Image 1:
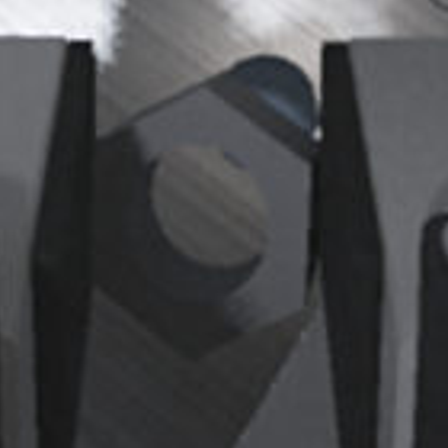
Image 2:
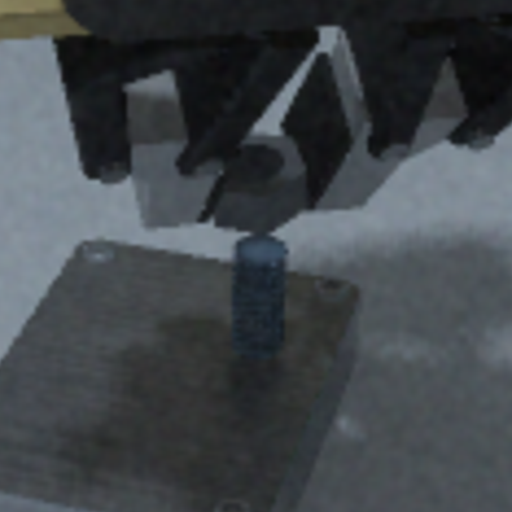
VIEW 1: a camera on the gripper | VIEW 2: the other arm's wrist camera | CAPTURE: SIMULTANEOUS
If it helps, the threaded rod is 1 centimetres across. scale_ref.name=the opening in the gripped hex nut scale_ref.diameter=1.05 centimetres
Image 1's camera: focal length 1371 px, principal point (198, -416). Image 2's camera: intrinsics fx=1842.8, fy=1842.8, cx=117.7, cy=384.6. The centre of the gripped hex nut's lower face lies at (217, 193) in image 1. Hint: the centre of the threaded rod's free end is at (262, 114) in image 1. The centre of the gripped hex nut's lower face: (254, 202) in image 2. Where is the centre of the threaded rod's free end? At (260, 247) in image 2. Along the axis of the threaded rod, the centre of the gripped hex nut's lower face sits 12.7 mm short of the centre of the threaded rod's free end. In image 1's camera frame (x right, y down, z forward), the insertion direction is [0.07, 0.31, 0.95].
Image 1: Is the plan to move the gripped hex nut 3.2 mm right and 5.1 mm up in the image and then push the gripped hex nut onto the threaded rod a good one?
No. Swing the gripped hex nut's rear end 7° right and 7° up in the image, pivoting on its leading end. Then make that move, and guide it straight on.
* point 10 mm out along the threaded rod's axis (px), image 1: (259, 121)
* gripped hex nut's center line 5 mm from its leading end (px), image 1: (205, 209)
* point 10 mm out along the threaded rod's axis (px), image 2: (262, 198)
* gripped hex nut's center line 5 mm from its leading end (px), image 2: (253, 179)
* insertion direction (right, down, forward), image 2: [0.01, 0.81, 0.59]
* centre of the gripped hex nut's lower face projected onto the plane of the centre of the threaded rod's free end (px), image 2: (252, 265)
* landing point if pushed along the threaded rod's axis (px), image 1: (226, 178)
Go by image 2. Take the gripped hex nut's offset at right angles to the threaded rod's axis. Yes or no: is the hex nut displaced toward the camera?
Yes
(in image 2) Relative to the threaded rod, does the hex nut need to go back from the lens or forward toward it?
Back from the lens, 5.9 mm.
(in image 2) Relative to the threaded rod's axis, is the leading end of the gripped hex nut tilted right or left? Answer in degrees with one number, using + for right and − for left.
4
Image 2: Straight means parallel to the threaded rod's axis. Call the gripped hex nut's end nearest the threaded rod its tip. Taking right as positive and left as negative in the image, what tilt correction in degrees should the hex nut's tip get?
-4°
